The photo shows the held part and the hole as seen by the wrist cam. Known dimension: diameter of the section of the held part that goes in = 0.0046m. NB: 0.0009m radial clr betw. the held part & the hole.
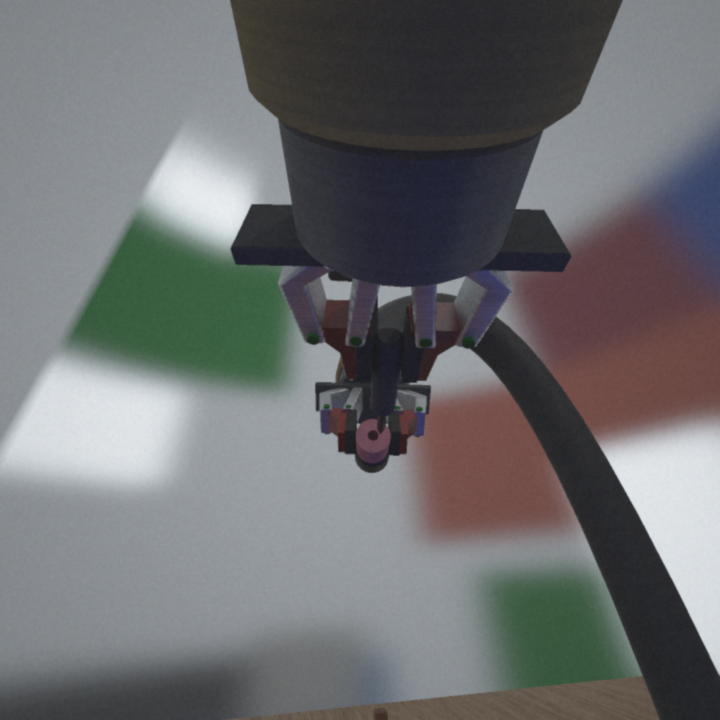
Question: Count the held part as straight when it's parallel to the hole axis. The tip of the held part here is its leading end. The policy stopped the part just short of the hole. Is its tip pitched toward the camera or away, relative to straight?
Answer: Its tip is pitched toward the camera.
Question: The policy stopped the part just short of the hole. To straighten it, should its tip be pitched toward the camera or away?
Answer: Its tip should be pitched away from the camera.
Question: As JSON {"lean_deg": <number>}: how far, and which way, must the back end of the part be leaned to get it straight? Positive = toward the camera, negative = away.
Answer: {"lean_deg": 5.8}
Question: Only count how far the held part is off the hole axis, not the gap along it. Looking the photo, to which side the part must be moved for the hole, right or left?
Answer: Left
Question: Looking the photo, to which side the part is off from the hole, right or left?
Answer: Right
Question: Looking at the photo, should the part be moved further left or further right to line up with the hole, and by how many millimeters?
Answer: Further left, 4 mm
